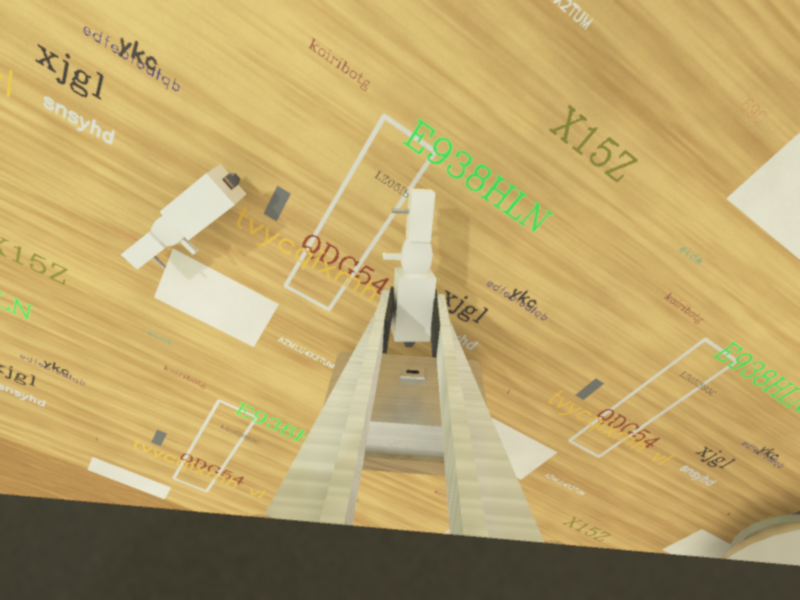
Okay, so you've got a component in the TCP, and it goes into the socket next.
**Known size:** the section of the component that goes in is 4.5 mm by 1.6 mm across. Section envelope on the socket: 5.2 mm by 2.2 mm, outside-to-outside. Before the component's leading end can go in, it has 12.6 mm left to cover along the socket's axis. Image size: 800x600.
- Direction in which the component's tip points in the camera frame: [-0.07, 0.93, 0.37]
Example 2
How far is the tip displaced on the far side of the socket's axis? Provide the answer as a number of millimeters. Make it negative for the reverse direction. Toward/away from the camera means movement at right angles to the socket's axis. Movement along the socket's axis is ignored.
-0.8
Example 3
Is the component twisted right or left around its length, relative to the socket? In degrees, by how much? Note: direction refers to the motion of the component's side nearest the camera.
Unclear from this view: somewhere between 6° right and 36° right. I'd look again from closer, or from another side.
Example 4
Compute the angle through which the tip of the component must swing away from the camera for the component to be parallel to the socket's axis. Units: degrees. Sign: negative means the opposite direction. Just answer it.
11
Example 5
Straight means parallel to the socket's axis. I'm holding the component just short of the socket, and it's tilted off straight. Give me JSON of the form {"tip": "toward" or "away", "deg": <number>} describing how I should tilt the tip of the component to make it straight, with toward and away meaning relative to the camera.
{"tip": "away", "deg": 11}
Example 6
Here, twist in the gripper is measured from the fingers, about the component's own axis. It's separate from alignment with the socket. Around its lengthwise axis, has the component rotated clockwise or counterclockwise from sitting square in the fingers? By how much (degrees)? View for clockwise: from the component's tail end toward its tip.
Hard to tell from this view: somewhere between 13° clockwise and 17° counterclockwise. I'd look again from closer, or from another side.
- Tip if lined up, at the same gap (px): (414, 345)
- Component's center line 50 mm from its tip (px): (420, 209)
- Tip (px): (408, 346)
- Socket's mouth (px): (412, 371)
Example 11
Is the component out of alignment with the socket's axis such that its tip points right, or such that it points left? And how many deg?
Left, 1°
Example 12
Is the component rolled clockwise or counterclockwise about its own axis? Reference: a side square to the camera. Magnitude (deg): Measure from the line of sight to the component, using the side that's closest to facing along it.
Hard to tell from this view: somewhere between 6° clockwise and 24° counterclockwise. A closer look or another angle would help.
